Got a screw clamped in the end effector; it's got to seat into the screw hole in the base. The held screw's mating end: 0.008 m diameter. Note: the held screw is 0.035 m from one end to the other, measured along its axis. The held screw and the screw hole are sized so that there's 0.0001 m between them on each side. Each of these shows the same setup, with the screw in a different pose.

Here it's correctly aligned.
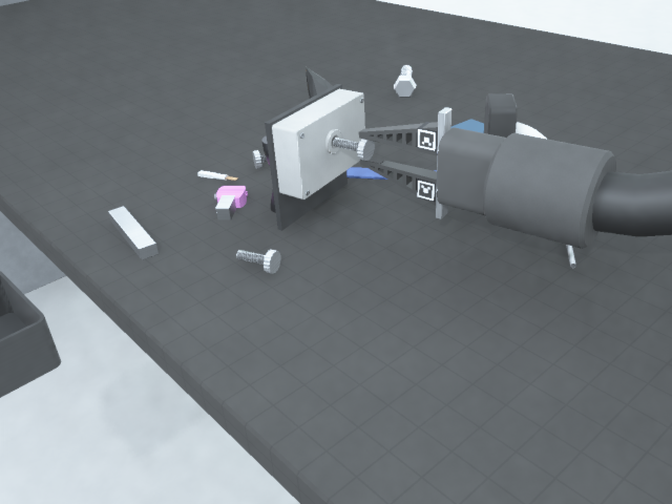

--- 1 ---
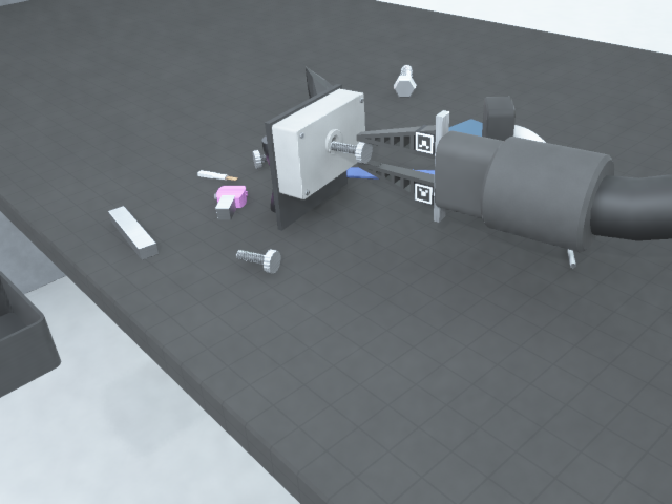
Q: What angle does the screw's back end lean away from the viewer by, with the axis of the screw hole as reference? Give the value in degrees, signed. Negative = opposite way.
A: 1
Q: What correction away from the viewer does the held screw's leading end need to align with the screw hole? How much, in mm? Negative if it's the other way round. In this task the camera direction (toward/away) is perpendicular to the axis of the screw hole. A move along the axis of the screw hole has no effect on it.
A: 3.2
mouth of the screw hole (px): (335, 141)

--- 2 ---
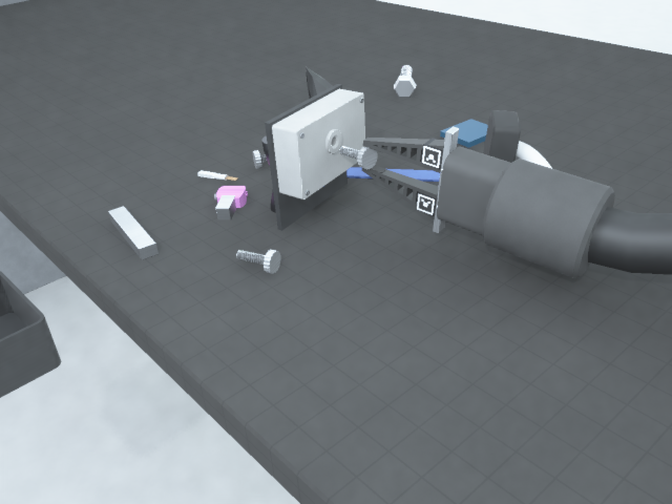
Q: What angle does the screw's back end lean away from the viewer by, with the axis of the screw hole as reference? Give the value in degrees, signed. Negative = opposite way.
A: -14
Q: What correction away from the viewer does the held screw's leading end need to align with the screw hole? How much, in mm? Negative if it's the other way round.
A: -10.0
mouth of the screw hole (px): (335, 141)

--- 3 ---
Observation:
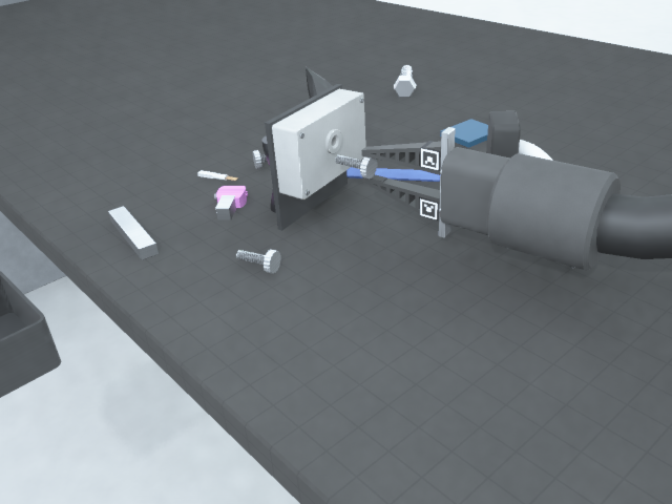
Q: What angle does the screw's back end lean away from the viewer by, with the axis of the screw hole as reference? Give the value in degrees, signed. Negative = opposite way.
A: 1
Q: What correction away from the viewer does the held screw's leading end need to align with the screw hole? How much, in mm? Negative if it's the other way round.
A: 1.0
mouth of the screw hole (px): (335, 141)

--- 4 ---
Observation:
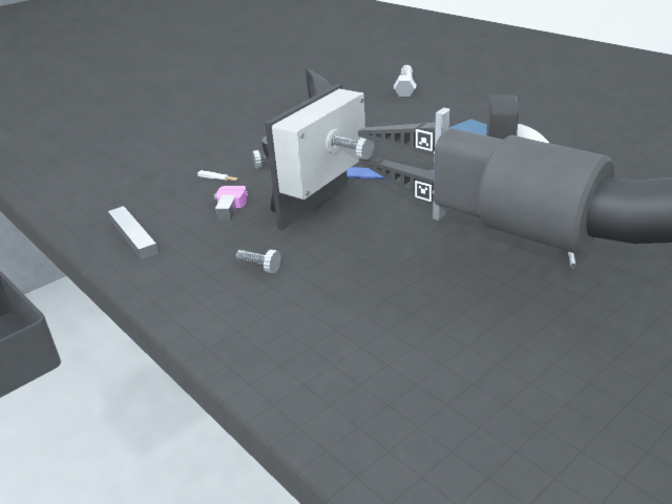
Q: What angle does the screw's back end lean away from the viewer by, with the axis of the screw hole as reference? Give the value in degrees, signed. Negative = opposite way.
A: -2
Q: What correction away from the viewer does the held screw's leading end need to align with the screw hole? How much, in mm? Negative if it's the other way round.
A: 1.3
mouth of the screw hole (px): (335, 141)

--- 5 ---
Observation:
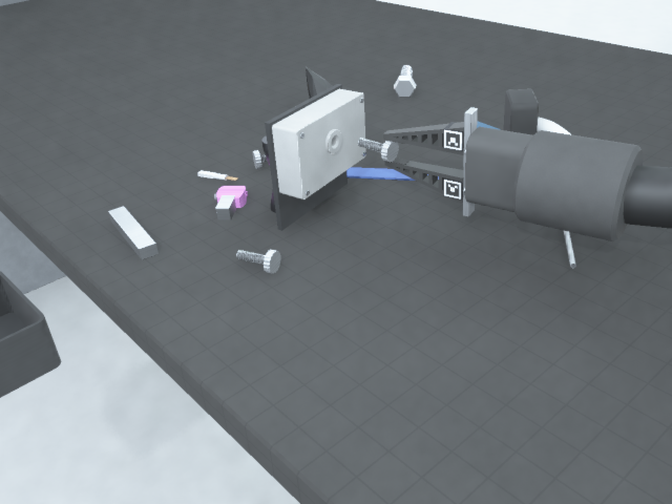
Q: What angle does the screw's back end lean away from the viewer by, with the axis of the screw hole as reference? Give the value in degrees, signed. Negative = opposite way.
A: -2
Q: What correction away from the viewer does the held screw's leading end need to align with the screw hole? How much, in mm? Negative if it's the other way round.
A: -17.6
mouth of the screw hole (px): (335, 141)

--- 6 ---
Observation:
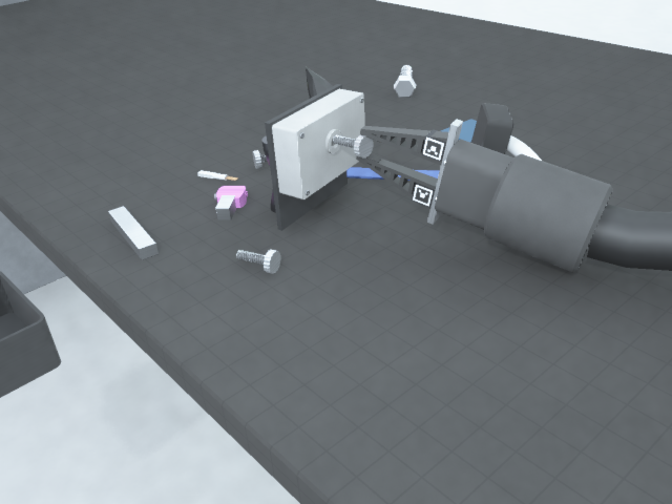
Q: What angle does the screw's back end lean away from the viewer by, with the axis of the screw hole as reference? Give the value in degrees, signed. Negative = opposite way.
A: -8
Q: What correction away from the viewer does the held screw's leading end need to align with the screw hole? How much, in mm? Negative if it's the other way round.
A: 1.0
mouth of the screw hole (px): (335, 141)
